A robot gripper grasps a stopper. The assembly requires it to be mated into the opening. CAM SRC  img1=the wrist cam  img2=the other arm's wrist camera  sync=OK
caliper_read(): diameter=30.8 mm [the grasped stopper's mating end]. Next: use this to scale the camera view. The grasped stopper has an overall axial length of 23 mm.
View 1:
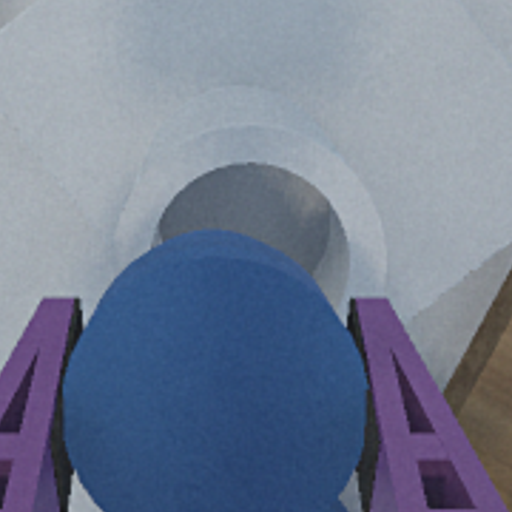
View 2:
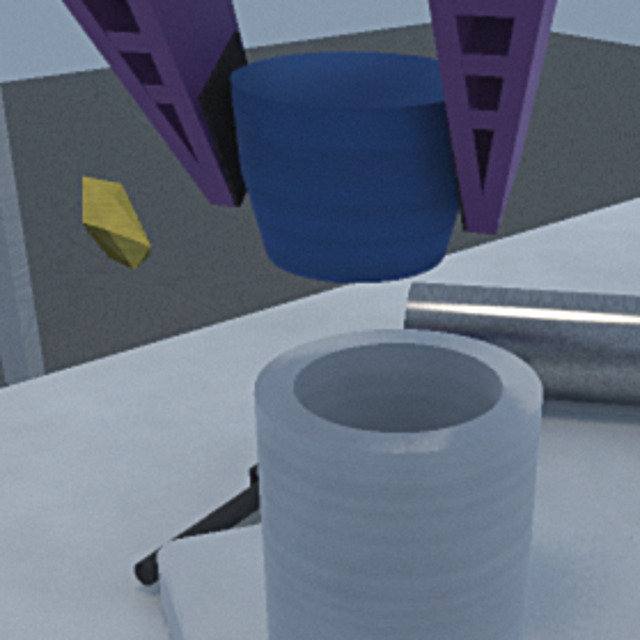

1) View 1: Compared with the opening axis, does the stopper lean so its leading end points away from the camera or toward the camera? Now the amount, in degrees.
toward, 1.0°
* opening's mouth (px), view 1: (249, 262)
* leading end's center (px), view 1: (211, 322)
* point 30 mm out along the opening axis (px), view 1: (259, 338)
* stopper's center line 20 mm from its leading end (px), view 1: (214, 394)
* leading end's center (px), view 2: (355, 250)
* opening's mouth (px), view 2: (398, 384)
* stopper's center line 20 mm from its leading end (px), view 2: (356, 103)
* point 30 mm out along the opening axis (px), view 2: (399, 182)
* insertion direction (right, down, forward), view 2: [0.00, 0.87, 0.49]
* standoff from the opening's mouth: 2.04 cm
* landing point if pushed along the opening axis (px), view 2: (357, 383)
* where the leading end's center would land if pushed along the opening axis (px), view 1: (212, 272)
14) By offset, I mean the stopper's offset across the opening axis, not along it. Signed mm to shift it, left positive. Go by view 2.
-6.1 mm
